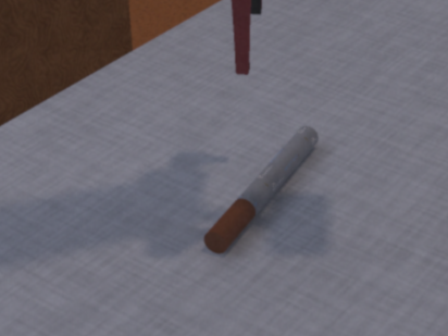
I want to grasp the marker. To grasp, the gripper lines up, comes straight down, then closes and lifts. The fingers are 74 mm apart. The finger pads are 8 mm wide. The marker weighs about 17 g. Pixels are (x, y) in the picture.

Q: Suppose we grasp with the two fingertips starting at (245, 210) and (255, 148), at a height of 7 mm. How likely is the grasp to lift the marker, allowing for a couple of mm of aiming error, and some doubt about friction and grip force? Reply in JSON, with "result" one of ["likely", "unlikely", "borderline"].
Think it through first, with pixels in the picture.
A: Way in: a finger hits the marker at (244, 199).
Answer: {"result": "unlikely"}
